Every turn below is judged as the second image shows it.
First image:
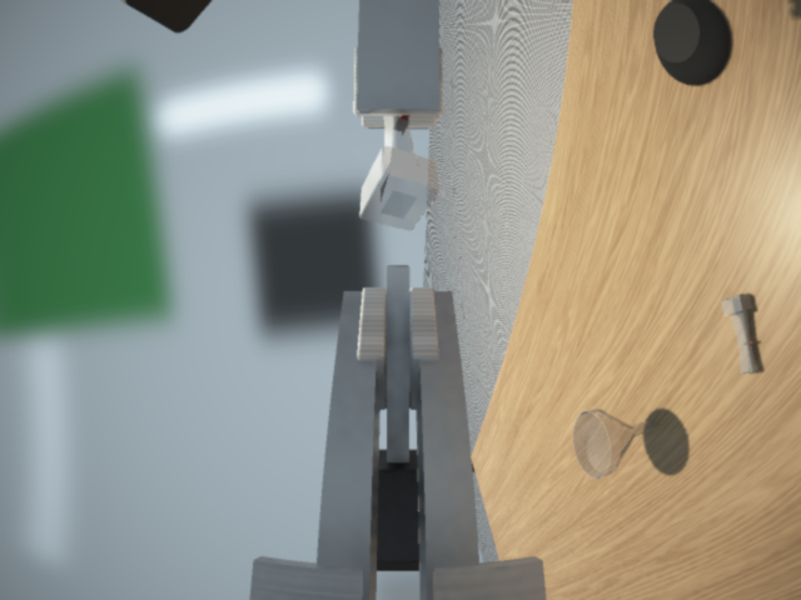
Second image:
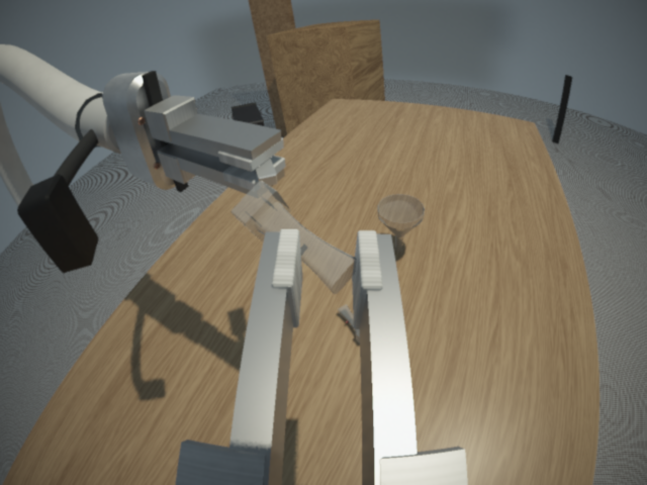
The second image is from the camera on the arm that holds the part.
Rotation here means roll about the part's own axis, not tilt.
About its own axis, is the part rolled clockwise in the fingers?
No
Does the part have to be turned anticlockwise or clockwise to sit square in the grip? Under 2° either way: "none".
Clockwise
